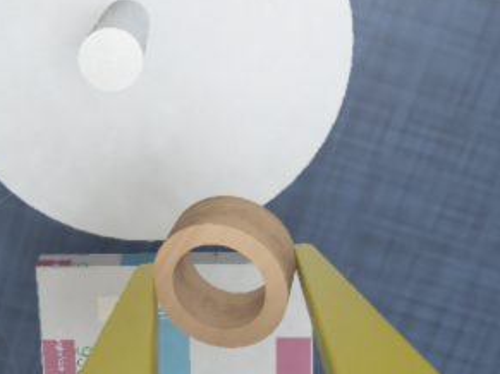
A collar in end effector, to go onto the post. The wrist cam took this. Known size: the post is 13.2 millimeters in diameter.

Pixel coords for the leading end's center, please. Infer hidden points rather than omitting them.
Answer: (232, 253)
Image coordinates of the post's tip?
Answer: (110, 59)
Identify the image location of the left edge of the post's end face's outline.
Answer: (78, 59)
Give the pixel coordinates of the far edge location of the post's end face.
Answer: (110, 91)
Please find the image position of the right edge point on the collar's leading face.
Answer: (296, 264)
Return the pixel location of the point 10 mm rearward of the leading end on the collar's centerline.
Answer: (219, 283)
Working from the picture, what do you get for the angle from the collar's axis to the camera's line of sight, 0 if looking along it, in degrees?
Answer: 31°
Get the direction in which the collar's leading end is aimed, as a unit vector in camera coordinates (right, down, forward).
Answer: [0.31, -0.26, 0.92]
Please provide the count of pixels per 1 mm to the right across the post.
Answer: 4.9
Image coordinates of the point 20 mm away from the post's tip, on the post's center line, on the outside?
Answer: (101, 82)
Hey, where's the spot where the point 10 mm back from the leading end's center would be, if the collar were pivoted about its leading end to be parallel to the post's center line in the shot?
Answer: (236, 281)
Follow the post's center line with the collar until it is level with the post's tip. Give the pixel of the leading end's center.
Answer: (221, 194)
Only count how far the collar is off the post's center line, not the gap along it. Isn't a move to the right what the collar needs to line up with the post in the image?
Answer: No
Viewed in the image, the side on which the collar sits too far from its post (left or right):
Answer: Right
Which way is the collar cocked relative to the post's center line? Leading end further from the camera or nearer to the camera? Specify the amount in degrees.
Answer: Nearer, 4°
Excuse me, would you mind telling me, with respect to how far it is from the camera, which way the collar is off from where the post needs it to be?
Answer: Too far from the camera
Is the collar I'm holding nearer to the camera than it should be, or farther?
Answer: It's farther than it should be.
